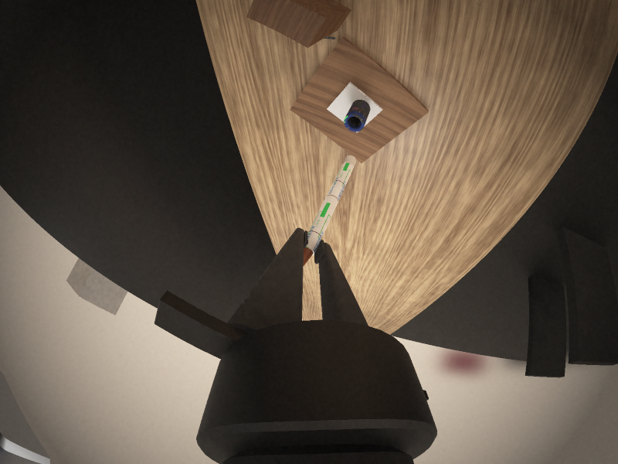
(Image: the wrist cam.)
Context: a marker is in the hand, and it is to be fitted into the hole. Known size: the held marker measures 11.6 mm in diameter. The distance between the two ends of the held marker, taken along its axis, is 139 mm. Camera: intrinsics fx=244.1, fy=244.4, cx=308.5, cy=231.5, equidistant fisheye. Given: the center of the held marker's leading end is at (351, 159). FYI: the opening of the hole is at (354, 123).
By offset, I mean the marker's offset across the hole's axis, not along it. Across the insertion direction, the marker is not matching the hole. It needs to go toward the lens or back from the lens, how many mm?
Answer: Toward the lens, 15.4 mm.
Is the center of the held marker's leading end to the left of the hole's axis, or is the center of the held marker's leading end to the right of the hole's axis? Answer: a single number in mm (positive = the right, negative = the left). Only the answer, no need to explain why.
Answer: 12.1
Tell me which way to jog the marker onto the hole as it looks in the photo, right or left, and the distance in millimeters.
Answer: Left, 12.1 millimeters
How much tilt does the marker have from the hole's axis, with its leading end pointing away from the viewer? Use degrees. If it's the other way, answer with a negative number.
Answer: 2
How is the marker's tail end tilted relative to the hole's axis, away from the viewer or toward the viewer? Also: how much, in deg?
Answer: 2 degrees toward
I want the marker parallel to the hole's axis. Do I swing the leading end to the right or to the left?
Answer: Left
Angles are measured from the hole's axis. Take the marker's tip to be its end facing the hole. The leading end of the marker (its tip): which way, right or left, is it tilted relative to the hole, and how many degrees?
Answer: Right, 3°
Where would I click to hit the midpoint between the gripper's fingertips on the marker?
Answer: (311, 240)
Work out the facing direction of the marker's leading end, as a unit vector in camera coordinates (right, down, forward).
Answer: [0.38, -0.76, 0.52]
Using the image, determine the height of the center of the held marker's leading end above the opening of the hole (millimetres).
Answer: 43.0
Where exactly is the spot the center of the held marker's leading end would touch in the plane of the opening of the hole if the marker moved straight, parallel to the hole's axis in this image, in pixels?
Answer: (359, 137)
